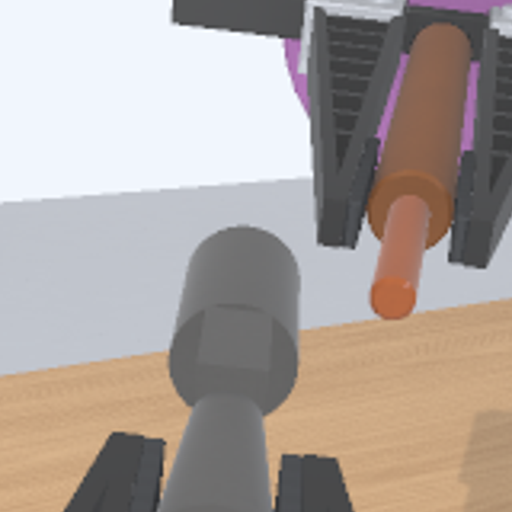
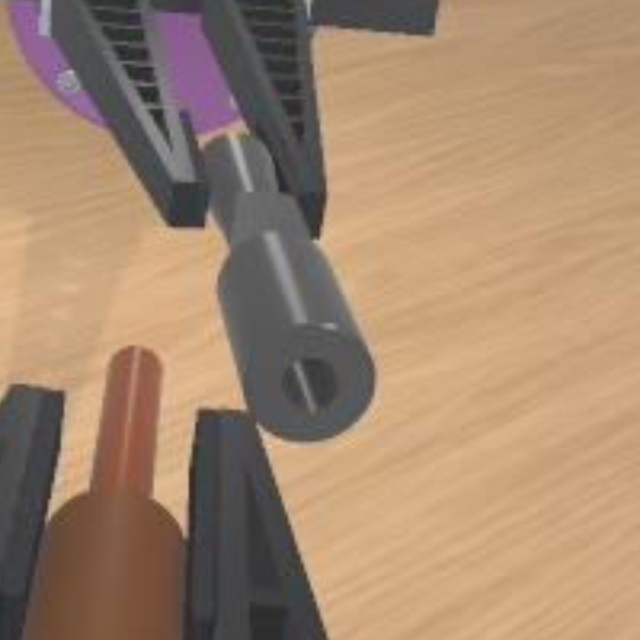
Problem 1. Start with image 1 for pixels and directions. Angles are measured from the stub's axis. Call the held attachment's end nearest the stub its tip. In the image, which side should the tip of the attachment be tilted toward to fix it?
Right

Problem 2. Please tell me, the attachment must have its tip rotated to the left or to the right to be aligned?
To the right.

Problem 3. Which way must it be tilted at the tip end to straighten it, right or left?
right

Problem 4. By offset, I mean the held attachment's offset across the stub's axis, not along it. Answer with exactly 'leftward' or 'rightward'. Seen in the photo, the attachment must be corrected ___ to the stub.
rightward
